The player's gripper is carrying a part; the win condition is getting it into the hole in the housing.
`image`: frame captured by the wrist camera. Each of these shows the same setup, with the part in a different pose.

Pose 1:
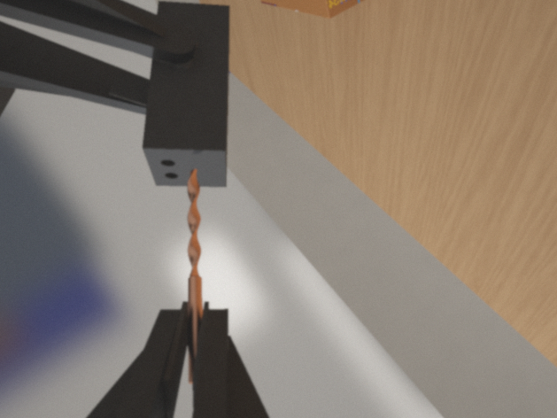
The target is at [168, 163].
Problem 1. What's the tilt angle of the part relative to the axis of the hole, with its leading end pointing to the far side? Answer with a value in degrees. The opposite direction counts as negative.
3
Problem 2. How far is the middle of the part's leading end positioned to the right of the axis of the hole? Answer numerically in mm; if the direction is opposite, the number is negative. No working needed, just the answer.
7
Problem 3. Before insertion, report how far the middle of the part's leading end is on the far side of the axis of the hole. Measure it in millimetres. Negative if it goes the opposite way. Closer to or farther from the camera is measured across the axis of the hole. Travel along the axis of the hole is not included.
-5
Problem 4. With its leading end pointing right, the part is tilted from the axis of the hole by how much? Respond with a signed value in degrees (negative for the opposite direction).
-3

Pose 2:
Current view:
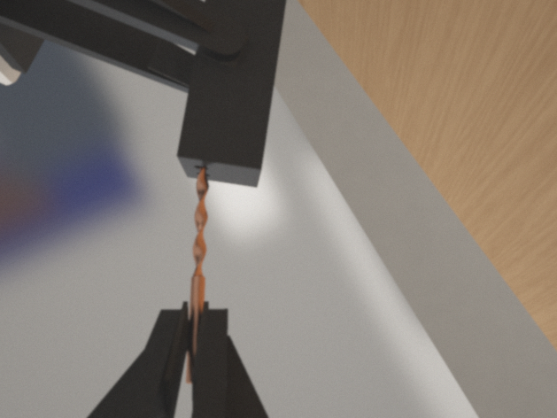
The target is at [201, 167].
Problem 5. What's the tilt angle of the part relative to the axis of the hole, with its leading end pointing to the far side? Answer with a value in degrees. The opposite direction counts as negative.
14
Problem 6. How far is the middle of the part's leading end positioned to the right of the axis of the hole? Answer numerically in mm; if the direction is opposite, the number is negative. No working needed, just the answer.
1
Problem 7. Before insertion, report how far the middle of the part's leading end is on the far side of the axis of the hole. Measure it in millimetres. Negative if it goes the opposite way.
-4
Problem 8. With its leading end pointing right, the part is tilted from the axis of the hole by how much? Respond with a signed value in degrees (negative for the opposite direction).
-6

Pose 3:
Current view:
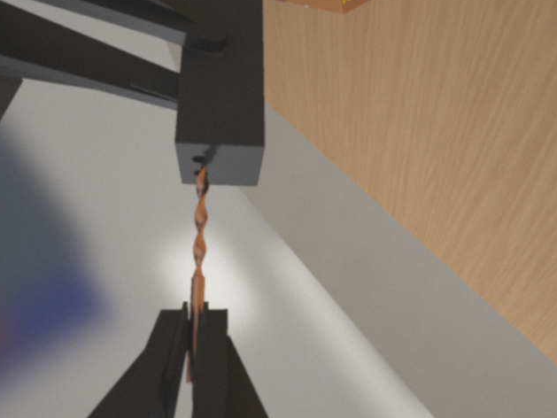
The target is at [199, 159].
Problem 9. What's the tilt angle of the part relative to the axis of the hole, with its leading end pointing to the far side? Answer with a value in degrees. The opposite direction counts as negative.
0
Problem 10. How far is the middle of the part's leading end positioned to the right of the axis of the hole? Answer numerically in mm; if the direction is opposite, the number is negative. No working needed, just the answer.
1
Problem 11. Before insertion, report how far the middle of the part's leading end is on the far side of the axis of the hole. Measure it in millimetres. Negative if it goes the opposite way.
3
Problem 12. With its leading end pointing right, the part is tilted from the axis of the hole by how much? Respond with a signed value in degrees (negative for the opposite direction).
0

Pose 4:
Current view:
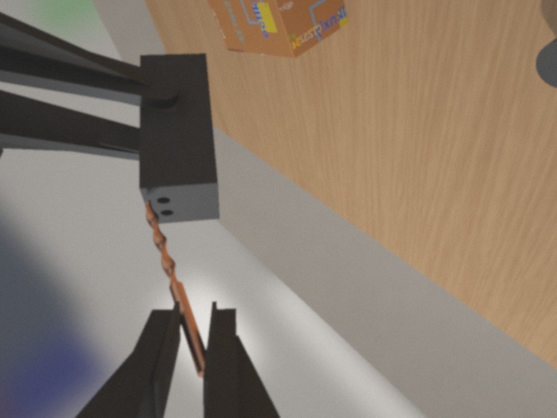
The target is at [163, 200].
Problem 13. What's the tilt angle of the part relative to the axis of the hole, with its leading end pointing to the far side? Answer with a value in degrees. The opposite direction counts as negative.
17
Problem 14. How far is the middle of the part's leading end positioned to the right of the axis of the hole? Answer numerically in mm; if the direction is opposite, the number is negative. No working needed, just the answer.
-4
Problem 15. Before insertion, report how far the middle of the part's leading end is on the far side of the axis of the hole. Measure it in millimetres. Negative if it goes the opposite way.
-3
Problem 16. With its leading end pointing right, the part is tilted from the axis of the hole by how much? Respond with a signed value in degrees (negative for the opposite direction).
-13
